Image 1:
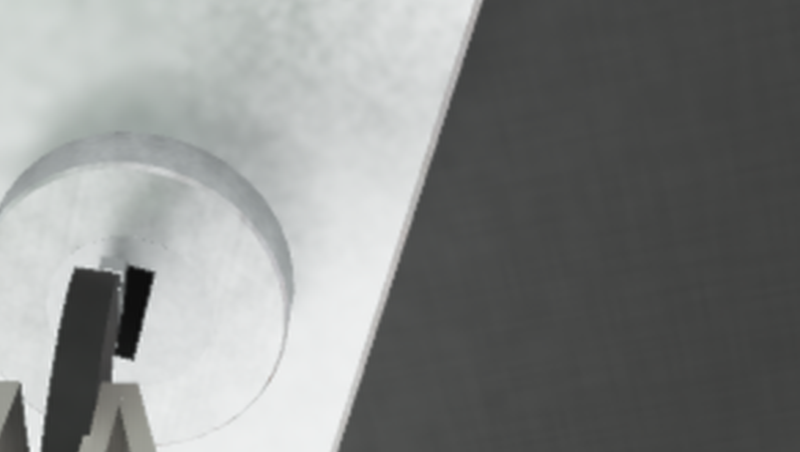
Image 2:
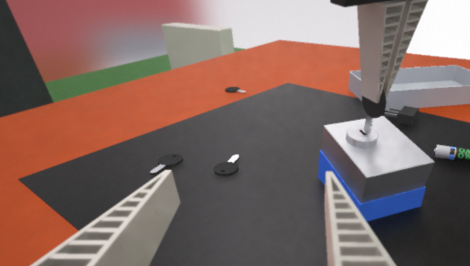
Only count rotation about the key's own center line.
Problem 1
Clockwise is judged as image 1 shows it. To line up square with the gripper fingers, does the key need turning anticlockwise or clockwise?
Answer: anticlockwise
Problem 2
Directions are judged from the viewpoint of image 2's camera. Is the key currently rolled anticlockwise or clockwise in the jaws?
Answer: clockwise
